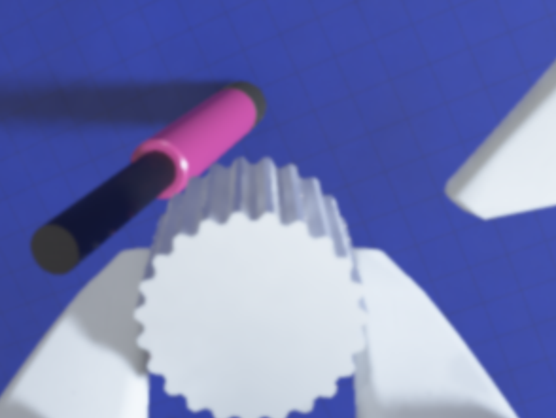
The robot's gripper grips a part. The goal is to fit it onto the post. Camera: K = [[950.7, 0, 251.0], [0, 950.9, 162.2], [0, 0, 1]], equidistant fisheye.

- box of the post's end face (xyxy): [30, 224, 78, 275]

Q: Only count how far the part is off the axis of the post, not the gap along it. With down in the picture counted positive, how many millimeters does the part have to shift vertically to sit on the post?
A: 5.2 mm

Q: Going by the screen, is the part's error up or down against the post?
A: The error is up on the screen.

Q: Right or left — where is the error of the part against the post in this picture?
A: Right

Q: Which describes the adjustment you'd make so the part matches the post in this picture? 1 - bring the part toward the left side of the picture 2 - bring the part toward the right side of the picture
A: 1
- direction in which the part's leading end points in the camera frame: [0.00, -0.25, 0.97]
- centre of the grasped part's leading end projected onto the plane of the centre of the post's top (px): (260, 239)

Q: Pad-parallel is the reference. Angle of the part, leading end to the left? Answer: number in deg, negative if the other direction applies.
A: 0.0
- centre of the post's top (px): (53, 250)
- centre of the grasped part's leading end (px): (251, 250)

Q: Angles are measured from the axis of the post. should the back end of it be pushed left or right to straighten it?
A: left

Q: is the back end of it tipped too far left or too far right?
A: right
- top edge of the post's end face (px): (52, 224)
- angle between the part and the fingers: 33.0°
